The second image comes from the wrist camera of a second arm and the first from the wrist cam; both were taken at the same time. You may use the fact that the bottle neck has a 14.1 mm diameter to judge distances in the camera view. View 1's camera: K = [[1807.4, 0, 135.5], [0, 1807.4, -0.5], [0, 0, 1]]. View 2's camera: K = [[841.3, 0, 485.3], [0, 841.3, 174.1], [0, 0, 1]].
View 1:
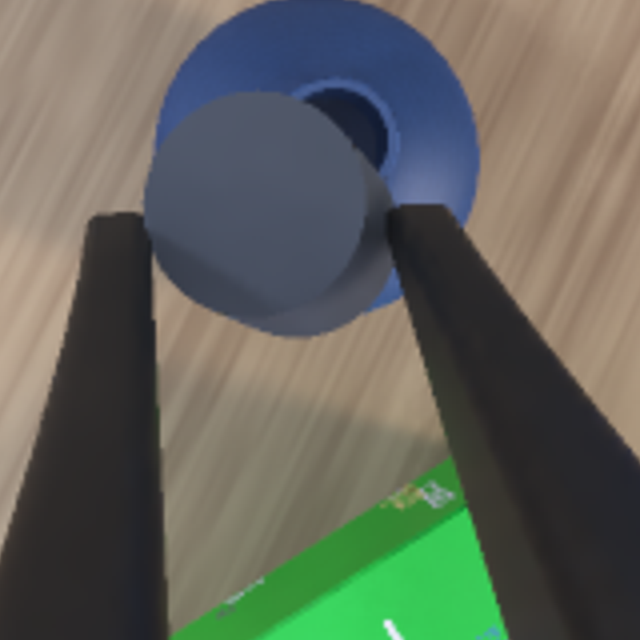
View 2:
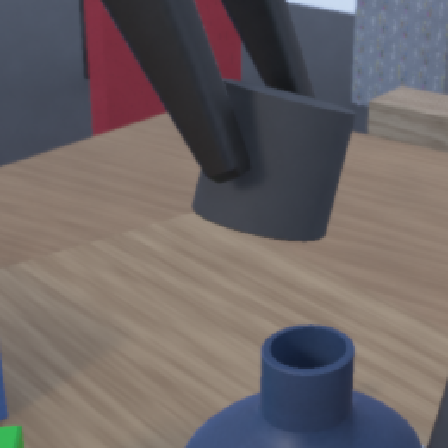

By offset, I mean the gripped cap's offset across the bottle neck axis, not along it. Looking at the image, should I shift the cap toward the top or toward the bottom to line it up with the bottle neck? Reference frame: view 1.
Shift it toward the top of the image.

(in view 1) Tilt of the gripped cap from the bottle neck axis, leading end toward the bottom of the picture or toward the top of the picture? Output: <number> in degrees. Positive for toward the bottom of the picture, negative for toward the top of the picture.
7

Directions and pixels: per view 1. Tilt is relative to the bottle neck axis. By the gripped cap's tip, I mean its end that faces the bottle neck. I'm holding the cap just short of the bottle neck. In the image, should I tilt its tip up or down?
Up
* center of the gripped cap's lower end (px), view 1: (296, 234)
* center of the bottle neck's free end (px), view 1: (336, 140)
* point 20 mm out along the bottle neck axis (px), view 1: (357, 123)
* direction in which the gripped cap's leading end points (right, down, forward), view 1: [0.28, 0.26, 0.92]
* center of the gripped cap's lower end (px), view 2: (259, 221)
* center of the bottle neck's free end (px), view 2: (308, 347)
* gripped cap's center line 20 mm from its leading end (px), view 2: (290, 96)
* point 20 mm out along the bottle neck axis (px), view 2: (312, 228)
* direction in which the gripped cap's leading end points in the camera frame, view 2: [-0.26, 0.96, 0.09]
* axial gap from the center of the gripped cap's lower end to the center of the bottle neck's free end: 17 mm
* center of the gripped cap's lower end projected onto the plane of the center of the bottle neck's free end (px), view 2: (259, 316)
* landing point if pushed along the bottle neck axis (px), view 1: (284, 239)

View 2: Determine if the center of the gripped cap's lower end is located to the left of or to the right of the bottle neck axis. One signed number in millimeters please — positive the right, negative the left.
-8

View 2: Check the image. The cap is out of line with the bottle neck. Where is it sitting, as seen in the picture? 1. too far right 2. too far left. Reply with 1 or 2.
2

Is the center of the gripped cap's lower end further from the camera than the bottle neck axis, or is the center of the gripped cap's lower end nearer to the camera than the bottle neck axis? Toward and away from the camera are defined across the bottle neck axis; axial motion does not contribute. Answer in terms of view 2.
further

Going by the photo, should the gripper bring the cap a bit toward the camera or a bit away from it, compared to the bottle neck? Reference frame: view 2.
A bit toward the camera, 10 mm.
